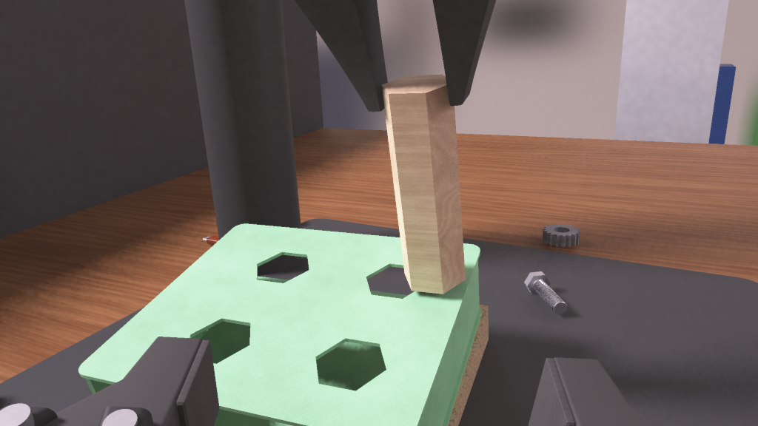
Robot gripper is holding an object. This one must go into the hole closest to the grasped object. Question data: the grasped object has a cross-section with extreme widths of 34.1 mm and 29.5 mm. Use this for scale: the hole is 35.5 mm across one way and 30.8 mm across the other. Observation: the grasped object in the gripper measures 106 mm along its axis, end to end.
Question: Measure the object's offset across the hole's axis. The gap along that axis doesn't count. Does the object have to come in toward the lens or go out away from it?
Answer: out
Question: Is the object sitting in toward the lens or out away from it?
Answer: in
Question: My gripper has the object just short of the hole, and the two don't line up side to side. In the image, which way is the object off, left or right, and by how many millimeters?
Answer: Right, 21 mm
